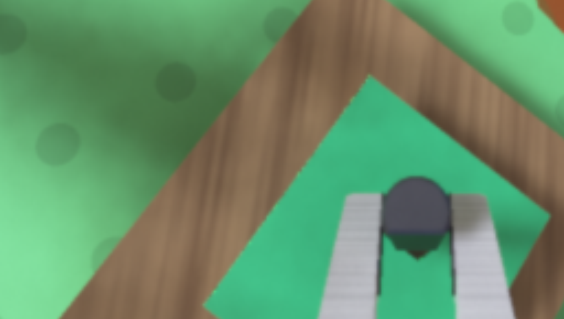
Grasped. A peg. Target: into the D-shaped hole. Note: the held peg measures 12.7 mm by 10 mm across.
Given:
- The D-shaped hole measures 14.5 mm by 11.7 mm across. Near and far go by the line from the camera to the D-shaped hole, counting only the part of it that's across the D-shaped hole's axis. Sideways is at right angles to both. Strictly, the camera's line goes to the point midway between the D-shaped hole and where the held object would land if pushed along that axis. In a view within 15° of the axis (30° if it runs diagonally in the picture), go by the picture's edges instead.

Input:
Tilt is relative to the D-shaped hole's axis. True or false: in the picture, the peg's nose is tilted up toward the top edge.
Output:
False
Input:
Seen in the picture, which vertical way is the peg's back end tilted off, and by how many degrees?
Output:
Up, 3°
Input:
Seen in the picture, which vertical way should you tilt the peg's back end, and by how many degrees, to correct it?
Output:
Down, 3°
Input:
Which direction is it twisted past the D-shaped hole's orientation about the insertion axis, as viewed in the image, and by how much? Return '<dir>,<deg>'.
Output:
counterclockwise,35
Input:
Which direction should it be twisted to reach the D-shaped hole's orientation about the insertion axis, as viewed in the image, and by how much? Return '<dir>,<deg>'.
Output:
clockwise,35
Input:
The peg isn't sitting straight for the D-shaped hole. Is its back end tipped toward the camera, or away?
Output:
Toward
